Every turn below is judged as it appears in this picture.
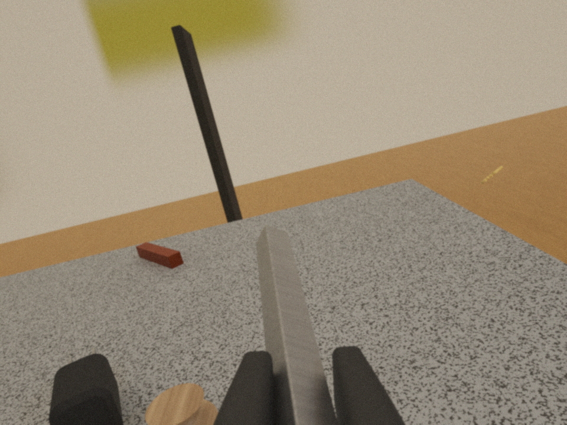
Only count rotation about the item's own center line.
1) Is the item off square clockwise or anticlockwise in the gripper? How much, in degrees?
Clockwise, 29°
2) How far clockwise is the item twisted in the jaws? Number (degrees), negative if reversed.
29
